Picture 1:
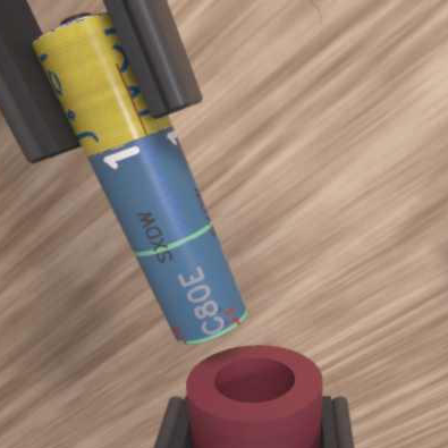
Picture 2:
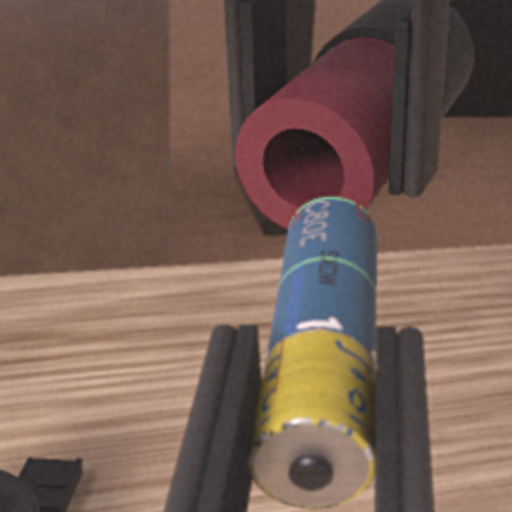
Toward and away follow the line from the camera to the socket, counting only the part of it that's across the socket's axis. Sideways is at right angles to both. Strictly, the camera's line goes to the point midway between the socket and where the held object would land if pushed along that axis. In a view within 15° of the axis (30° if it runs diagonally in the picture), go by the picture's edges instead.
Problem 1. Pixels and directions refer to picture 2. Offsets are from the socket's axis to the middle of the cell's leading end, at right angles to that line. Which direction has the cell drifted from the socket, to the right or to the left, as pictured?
It has drifted to the right.

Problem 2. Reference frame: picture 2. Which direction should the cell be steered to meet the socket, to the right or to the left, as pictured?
It should be steered to the left.

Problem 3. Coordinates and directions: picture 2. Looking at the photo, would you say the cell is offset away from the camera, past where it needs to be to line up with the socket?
Yes

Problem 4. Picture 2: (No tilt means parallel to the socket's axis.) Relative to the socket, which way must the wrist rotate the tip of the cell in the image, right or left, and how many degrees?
Right, 16 degrees

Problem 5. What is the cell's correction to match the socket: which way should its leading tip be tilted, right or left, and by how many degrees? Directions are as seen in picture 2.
Right, 16 degrees

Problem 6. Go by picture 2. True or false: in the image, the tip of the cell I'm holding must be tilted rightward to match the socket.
True
